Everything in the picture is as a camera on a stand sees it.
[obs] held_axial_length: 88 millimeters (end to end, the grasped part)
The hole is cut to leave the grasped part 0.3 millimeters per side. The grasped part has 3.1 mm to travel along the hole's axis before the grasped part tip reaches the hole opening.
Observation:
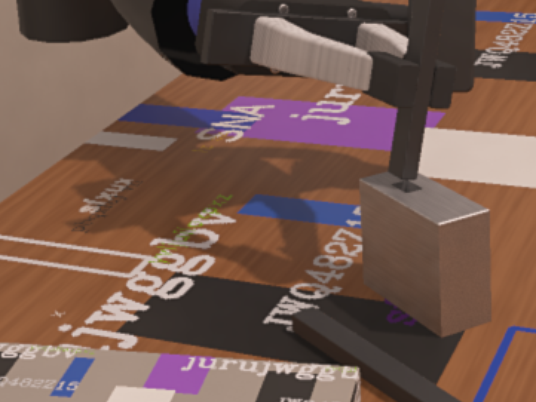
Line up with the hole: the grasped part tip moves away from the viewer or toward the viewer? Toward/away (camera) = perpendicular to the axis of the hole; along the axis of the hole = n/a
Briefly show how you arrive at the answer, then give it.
Tip at (402, 176), hole at (407, 186)
Gap along the axis ≈ 3.1 mm
Pushed straight in, it lands at (402, 184)
Its miss has a component of 2.6 px away from the viewer
Scale that way ≈ 1.01 px/mm
Offset = 2.6 / 1.01 = 2.6 mm
So: Toward

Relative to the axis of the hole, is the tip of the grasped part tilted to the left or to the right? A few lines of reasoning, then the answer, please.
Tip at (402, 176)
50 mm back along its center line: (422, 48)
If it were straight, that would be at (397, 51)
The difference has a component of 24.5 px to the right
At about 2.7 px/mm, that's 24.5 / 2.7 = 9.1 mm
Its back end leans asin(9.1 / 50) = 10° that way, so its tip points to the left
So: Left

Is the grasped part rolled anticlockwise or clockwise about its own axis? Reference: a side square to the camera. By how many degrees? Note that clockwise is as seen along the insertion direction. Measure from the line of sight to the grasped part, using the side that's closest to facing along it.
36° anticlockwise

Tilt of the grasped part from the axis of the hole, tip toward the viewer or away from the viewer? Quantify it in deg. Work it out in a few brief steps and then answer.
If it were straight, the grasped part would be seen about 68° from end-on
It's seen about 76° from end-on
Its back end leans 76 - 68 = 8° away from the viewer, so its tip points toward the viewer
So: 8° toward

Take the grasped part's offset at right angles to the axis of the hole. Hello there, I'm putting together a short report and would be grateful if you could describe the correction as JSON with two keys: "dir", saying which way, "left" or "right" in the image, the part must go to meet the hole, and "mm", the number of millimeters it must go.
{"dir": "right", "mm": 1.7}
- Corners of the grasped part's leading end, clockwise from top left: (389, 173), (402, 173), (415, 179), (402, 179)
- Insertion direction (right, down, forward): [0.07, 0.96, 0.26]
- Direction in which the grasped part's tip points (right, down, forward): [-0.13, 0.98, 0.14]
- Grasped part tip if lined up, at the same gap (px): (406, 178)
